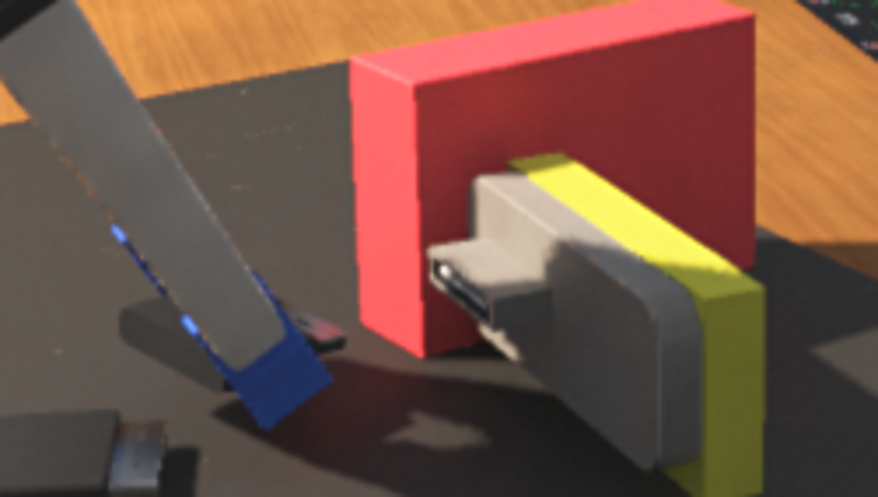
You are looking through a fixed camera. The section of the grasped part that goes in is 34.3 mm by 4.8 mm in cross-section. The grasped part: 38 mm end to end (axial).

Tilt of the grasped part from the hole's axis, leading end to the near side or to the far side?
far side
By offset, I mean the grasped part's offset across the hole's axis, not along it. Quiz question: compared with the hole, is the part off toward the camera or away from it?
Away from it
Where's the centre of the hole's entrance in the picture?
(460, 289)
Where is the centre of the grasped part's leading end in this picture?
(299, 318)
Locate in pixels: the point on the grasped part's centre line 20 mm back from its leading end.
(233, 334)
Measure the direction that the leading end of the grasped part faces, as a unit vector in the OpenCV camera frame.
[0.68, -0.14, 0.72]
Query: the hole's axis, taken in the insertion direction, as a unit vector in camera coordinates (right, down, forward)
[0.90, -0.15, 0.42]
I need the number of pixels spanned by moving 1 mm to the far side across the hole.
1.5
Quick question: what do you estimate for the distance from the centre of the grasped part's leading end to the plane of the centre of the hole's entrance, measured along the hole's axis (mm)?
29.0
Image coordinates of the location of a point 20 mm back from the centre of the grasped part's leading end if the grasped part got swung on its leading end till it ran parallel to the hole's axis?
(218, 332)
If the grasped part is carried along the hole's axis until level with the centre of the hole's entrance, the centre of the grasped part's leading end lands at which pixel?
(412, 297)
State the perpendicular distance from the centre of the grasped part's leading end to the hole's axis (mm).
33.7
